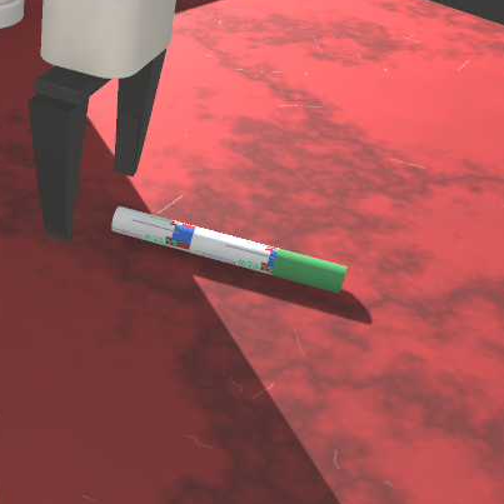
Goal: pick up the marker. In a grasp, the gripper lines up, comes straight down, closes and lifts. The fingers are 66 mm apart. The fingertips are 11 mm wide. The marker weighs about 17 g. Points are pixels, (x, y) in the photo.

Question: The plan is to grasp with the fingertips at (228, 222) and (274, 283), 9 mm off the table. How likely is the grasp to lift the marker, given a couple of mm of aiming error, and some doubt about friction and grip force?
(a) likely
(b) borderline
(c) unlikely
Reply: b
